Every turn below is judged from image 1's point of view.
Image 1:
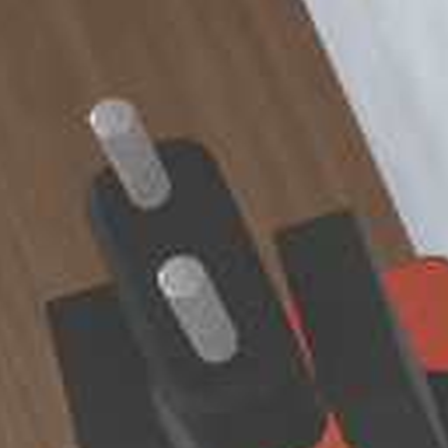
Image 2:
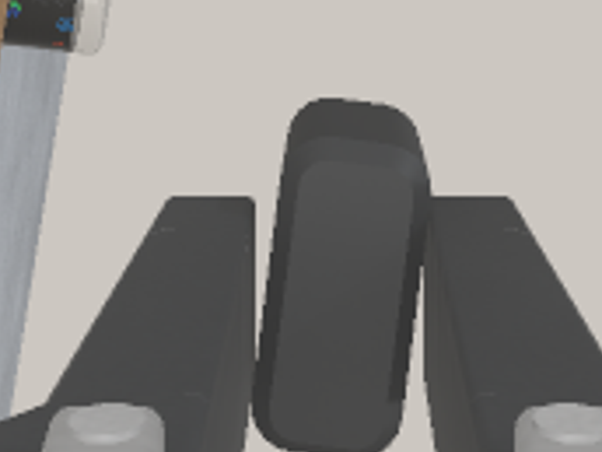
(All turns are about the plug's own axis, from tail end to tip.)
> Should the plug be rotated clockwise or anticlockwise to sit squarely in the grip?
Clockwise
